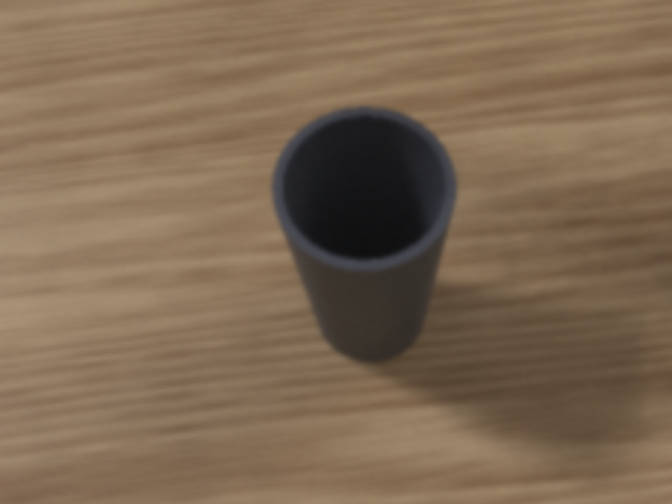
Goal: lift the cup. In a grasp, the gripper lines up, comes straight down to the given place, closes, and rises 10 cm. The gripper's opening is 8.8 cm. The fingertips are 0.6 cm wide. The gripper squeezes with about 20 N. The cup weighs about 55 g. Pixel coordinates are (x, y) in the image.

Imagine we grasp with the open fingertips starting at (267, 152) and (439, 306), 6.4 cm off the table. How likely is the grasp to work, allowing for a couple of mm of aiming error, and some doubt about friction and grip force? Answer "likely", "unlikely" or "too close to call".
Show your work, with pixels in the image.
Way in: clear.
The fingers overlap it by 3.9 cm from their tips.
Width at the pads: 6.0 cm
Once gripped, the pads press on it about 5° from head-on.
Weight: about 55 g
Center of mass: (368, 256), 0.1 cm horizontally from the middle of where it's gripped
The pads can hold that.
Answer: likely
